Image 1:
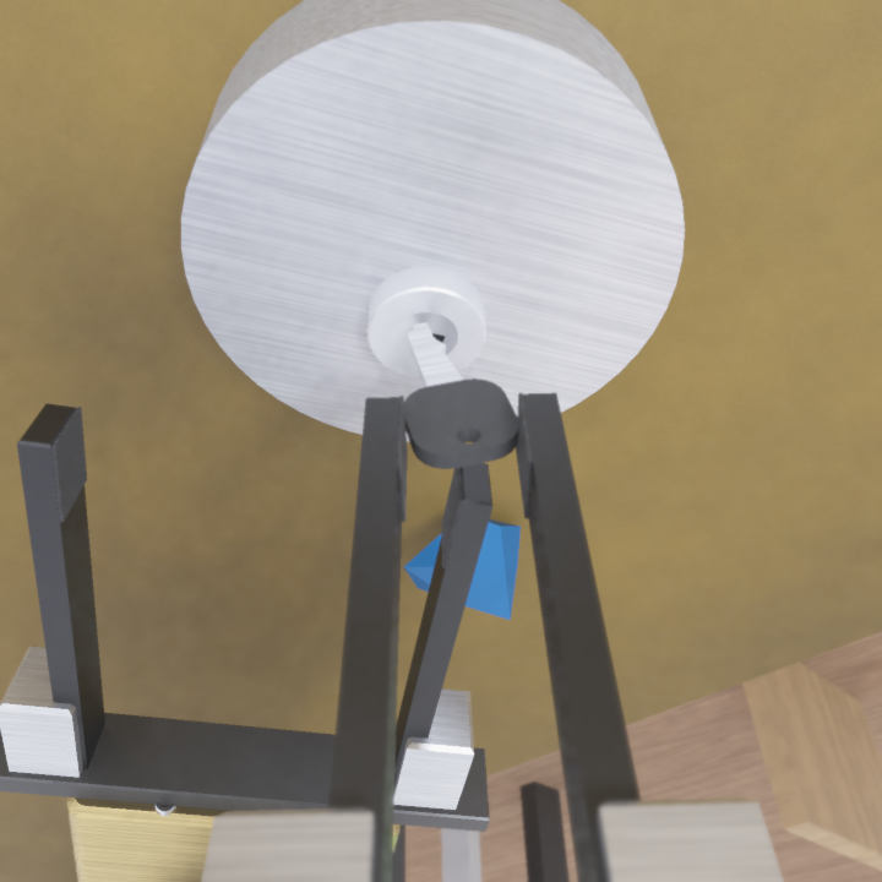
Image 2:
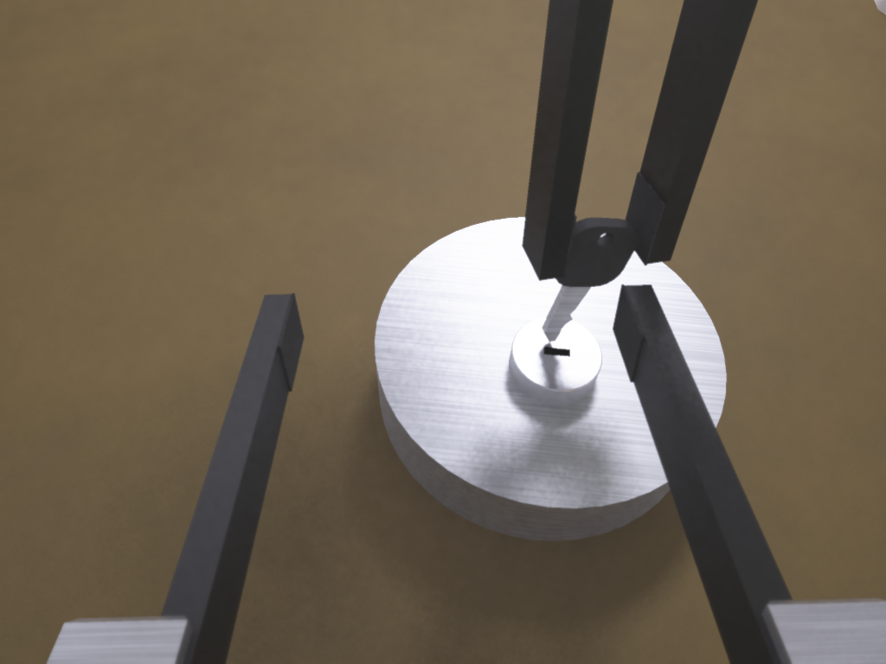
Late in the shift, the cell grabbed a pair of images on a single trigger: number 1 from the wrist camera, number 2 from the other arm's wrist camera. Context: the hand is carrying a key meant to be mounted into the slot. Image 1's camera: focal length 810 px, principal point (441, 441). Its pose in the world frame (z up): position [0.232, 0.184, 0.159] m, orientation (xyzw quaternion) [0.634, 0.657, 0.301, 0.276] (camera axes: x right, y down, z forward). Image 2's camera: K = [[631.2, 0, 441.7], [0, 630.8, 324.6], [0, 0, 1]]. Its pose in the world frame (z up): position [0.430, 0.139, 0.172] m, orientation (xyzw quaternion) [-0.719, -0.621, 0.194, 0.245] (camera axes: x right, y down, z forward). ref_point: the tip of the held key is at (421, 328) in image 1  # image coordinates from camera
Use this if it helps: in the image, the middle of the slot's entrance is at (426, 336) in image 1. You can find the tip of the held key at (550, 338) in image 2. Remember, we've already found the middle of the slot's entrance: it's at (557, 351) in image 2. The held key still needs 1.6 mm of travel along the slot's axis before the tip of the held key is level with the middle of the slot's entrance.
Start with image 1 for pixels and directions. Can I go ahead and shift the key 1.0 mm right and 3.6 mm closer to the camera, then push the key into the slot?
Not yet. That move goes the wrong way. Swing the key's back end 13 degrees left and 6 degrees farther from the camera, pivoting on its tip. Twist it 18 degrees clockwise, as seen from its back end. Shift the key 1.0 mm right and 3.6 mm farther from the camera. Then guide it straight in.

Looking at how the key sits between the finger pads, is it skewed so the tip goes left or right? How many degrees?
13 degrees left
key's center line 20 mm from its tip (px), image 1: (446, 388)
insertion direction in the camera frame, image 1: [-0.02, -0.74, 0.67]
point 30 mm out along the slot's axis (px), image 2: (579, 279)
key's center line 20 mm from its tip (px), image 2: (578, 283)
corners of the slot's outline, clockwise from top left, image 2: (543, 346), (570, 349), (570, 357), (543, 354)
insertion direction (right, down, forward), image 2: [-0.03, 0.59, 0.80]
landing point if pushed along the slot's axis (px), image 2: (549, 341)
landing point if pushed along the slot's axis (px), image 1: (421, 323)

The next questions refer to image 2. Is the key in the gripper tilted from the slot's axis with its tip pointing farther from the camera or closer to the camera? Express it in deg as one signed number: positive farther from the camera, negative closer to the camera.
-12
